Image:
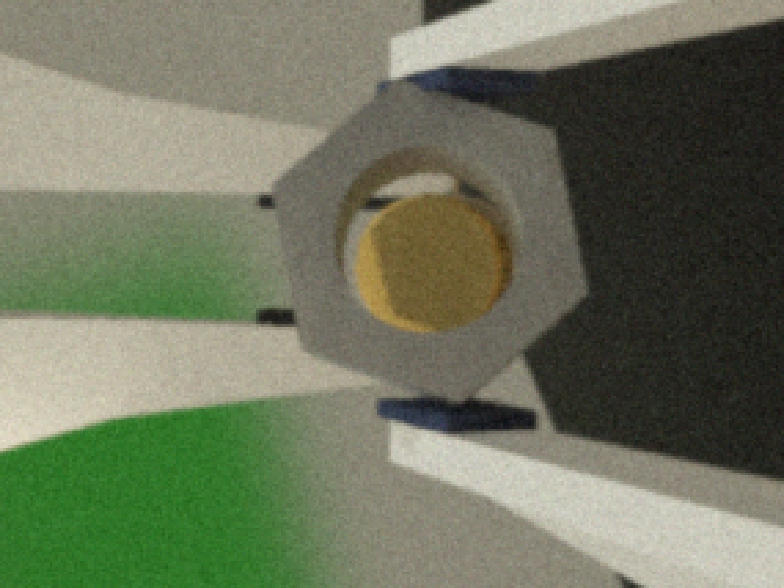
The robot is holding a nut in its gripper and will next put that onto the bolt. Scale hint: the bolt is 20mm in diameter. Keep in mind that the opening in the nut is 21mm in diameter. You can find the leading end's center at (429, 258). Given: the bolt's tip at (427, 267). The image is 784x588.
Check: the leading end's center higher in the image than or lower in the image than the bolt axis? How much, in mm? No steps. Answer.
1 mm higher
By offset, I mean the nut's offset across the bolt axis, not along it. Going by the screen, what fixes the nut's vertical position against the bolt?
Bring it lower
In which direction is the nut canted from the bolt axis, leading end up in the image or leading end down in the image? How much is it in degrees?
8° down
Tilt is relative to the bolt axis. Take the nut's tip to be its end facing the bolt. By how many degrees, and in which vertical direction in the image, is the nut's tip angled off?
8° down
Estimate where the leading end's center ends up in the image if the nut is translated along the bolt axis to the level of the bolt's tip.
(437, 257)
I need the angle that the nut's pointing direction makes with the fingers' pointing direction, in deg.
26
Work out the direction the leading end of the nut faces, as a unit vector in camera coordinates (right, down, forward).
[0.01, 0.14, 0.99]
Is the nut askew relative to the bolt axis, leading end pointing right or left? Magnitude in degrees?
4° left
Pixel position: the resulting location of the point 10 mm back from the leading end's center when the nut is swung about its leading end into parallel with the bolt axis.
(423, 258)
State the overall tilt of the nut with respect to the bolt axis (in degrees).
9
